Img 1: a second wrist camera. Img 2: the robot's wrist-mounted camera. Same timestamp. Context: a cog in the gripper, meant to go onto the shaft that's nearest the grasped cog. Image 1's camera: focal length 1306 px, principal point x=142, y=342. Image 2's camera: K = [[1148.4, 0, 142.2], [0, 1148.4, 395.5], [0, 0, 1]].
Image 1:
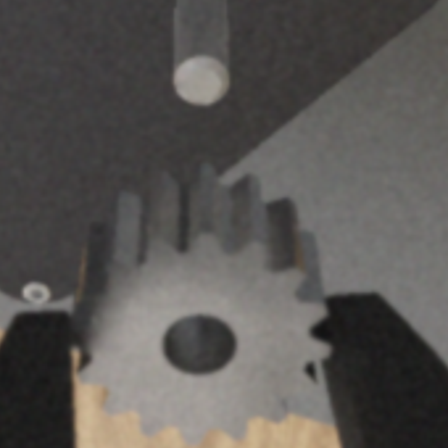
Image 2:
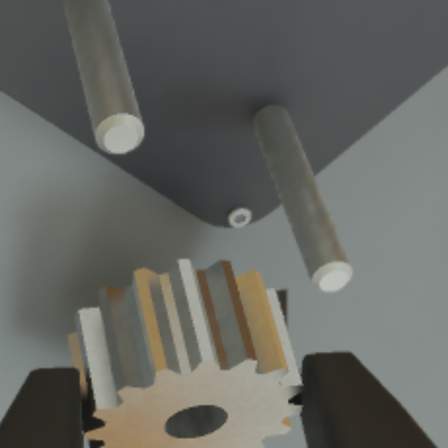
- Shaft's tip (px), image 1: x=201, y=85
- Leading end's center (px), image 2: x=173, y=326
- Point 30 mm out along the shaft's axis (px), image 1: x=202, y=249
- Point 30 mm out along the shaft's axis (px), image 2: x=165, y=310
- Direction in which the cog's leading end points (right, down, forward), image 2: [-0.18, -0.84, 0.51]
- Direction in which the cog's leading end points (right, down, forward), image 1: [0.03, -0.58, 0.81]
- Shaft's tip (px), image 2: x=121, y=139
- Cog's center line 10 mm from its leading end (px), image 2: x=191, y=403
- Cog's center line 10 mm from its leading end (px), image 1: x=199, y=330
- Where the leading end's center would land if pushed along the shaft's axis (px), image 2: x=123, y=136
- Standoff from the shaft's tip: 33 mm
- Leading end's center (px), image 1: x=198, y=271
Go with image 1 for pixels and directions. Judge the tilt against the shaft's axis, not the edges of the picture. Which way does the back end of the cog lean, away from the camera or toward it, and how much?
Toward the camera, 7 degrees.
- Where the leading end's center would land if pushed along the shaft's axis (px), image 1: x=198, y=88
